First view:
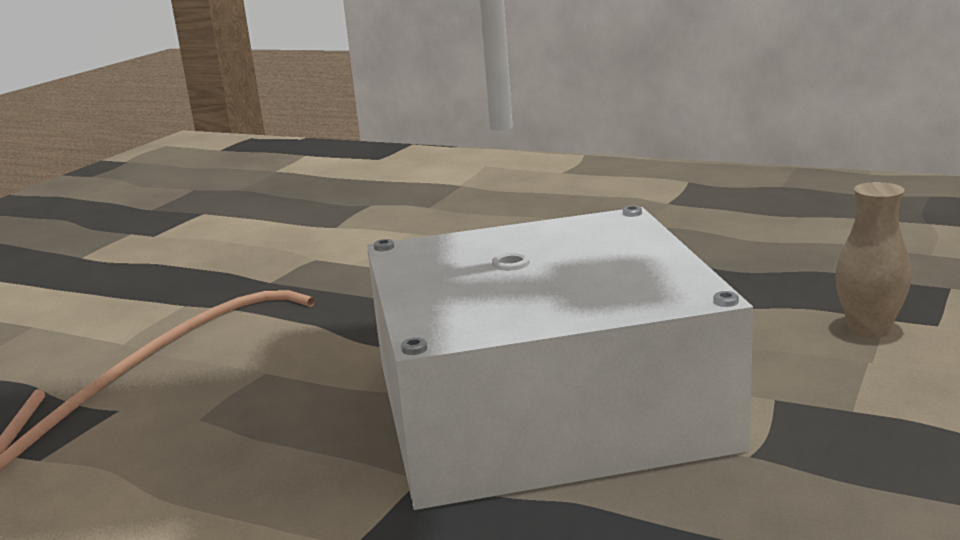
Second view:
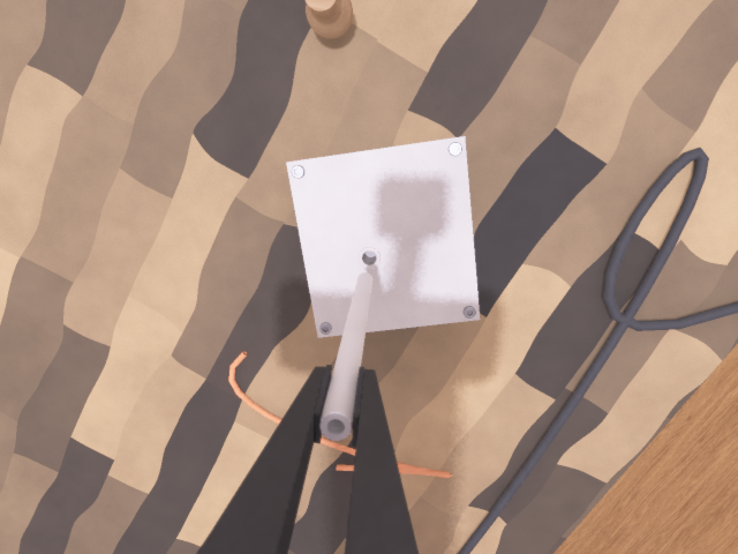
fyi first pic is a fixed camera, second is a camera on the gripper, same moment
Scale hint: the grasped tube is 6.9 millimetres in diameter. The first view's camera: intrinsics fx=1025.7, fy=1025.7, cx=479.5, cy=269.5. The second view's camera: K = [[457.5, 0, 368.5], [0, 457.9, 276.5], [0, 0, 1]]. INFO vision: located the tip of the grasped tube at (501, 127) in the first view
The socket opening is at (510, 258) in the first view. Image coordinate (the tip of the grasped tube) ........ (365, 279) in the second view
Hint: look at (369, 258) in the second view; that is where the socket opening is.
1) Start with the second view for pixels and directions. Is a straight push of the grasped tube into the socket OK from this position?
Yes. It's lined up and straight, so slide it straight in.
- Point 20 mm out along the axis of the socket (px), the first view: (506, 197)
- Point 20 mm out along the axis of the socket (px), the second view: (367, 267)
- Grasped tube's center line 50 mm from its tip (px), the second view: (357, 319)
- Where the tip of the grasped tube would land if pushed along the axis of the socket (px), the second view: (369, 258)
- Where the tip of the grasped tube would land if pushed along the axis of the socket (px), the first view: (510, 258)
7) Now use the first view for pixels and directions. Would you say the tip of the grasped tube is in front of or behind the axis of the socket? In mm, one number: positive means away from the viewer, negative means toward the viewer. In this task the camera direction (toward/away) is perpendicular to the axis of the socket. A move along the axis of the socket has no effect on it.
-0.3
